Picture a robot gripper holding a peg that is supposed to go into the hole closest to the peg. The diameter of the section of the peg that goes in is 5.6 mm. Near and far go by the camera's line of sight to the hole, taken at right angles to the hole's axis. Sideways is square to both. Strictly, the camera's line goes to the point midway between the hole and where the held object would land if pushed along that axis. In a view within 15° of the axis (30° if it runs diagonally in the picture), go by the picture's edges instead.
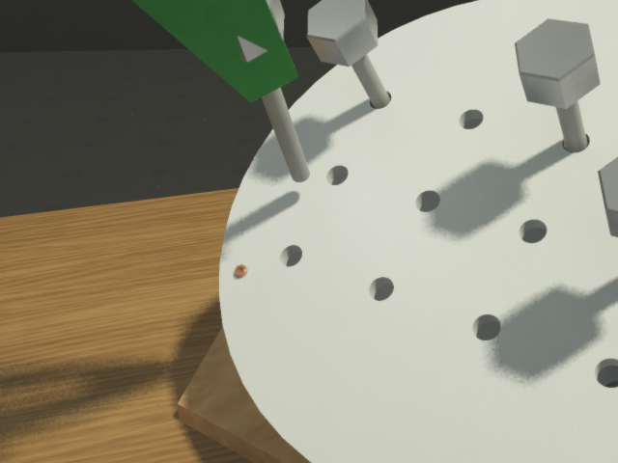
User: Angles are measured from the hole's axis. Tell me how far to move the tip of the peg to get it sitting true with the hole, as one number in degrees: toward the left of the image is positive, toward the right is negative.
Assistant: -11°
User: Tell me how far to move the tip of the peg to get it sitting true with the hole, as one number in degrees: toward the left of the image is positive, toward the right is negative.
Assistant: -11°
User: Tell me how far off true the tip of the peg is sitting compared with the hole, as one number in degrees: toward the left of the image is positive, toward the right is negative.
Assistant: 11°
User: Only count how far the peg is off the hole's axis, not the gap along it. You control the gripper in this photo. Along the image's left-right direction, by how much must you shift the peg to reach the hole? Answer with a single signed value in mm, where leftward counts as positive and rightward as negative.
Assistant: -8.7 mm
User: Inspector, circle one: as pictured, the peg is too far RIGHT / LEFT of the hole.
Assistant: Left
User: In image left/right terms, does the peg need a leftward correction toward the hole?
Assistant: No
